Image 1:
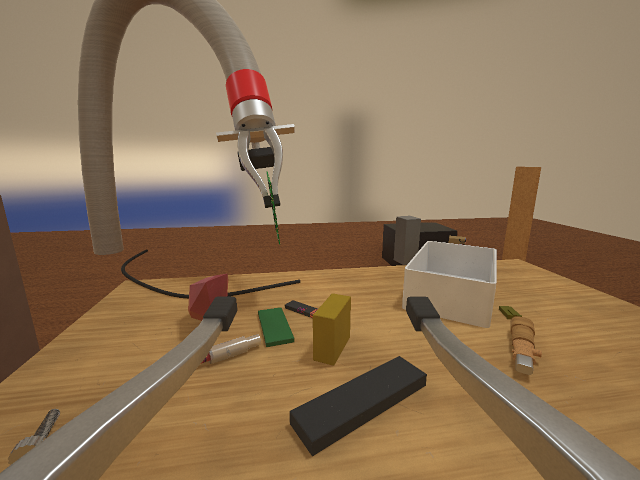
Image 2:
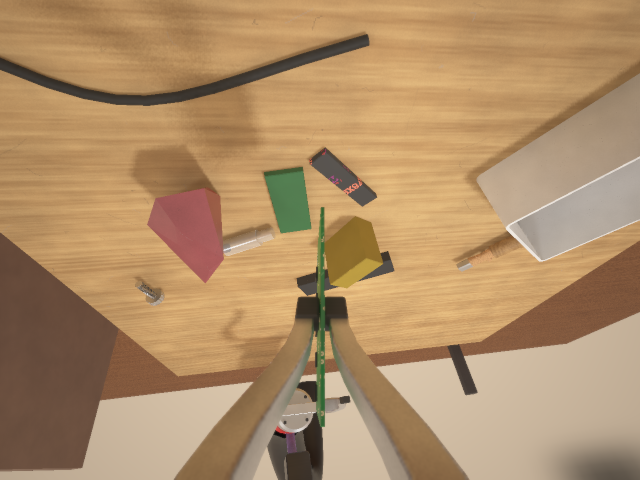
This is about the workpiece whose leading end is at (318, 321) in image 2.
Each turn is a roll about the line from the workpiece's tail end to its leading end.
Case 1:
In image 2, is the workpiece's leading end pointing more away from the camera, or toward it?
away
